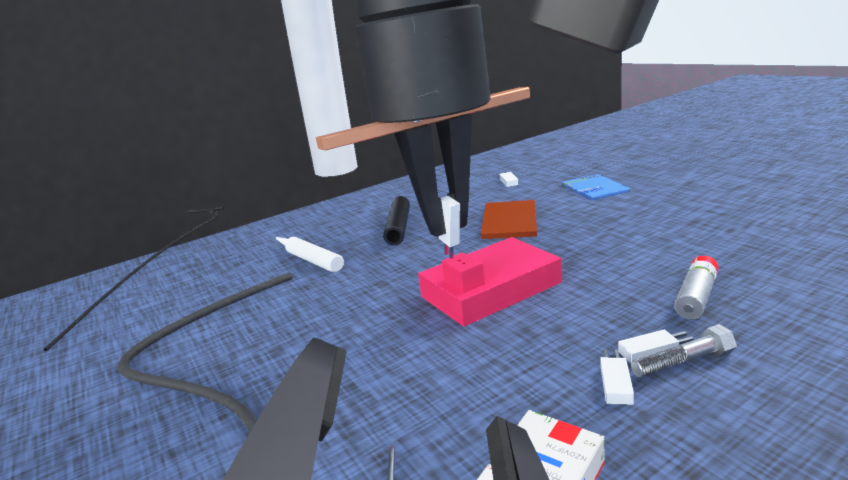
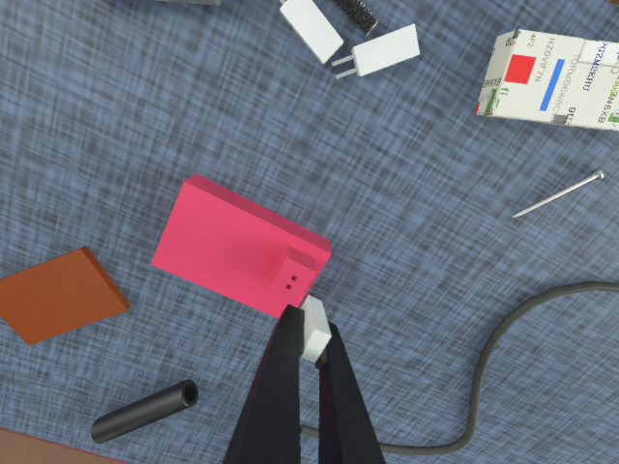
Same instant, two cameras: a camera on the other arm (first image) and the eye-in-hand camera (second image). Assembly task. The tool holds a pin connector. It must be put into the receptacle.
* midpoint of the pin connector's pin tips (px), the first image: (448, 256)
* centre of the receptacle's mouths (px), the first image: (461, 261)
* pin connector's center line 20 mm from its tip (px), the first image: (449, 225)
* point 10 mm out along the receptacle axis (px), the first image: (460, 245)
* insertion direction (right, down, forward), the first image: [0.13, 0.92, 0.38]
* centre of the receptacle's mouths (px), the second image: (291, 283)
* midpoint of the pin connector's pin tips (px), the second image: (306, 298)
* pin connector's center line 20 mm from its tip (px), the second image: (310, 322)
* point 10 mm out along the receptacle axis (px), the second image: (290, 295)
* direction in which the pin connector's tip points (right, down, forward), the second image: [-0.09, -0.23, 0.97]
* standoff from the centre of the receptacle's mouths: 5.9 mm
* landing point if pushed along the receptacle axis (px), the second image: (306, 290)
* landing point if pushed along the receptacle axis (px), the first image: (450, 265)

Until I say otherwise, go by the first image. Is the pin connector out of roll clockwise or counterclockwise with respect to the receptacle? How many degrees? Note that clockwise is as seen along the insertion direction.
0 degrees

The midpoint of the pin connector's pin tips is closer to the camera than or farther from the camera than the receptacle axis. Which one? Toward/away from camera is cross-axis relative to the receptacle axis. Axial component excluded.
closer

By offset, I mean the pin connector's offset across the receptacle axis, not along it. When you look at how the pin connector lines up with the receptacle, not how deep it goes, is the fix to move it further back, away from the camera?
Yes

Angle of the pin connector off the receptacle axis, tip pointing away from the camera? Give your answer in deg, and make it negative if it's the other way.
8

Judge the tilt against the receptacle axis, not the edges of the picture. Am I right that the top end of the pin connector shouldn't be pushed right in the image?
Yes

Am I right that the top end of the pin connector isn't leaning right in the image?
No

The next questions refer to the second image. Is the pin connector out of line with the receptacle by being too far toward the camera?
No

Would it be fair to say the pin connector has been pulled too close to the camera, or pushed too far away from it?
pushed

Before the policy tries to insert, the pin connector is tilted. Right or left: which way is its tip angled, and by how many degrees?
Left, 4 degrees

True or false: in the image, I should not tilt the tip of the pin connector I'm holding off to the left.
True
